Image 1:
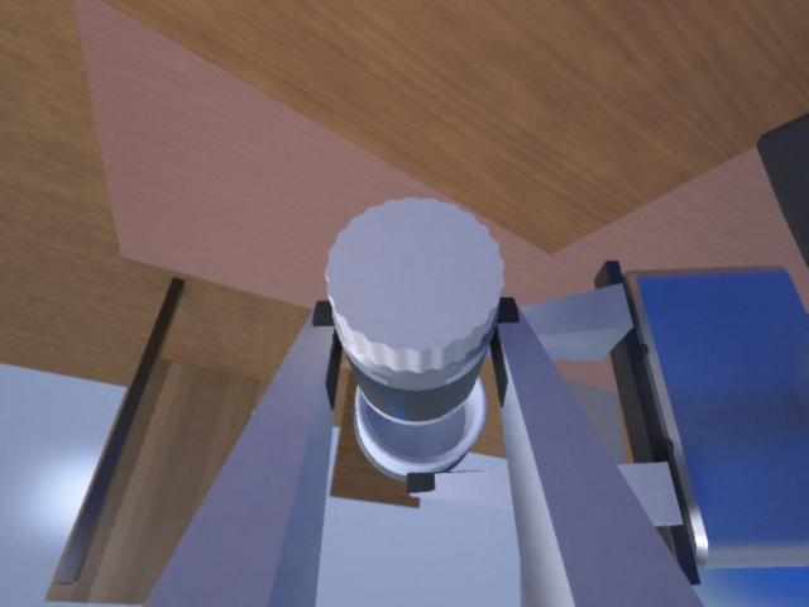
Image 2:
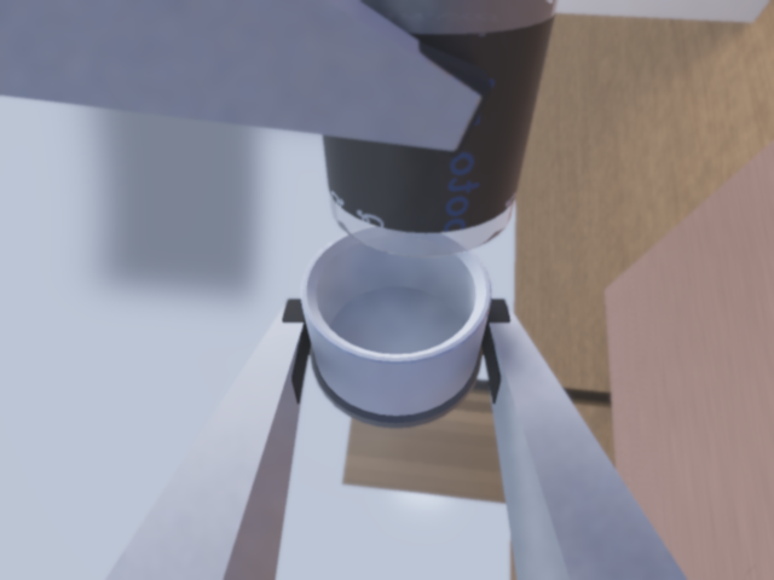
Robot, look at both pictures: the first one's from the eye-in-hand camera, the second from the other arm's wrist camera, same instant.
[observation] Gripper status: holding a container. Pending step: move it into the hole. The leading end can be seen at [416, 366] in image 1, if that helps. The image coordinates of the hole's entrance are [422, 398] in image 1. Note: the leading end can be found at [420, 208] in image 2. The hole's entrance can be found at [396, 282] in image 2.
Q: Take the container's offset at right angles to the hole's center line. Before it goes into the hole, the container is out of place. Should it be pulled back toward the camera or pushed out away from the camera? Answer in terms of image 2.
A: Pulled back
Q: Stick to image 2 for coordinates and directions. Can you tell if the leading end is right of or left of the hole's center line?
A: Right
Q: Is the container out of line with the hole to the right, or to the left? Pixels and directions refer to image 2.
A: right
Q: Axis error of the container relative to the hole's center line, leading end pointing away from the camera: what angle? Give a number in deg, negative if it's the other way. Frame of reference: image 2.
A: -5
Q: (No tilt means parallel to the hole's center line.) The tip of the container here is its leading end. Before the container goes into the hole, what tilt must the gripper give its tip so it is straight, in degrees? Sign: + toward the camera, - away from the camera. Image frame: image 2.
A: -5°
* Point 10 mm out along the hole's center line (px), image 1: [425, 390]
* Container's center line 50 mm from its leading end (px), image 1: [415, 287]
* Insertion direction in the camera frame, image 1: [-0.09, 0.44, 0.89]
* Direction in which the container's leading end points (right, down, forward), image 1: [0.01, 0.45, 0.89]
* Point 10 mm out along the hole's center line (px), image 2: [396, 251]
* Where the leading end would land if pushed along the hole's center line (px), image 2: [417, 271]
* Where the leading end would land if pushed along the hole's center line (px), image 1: [411, 384]
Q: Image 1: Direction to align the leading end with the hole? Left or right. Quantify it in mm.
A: Right, 5.0 mm
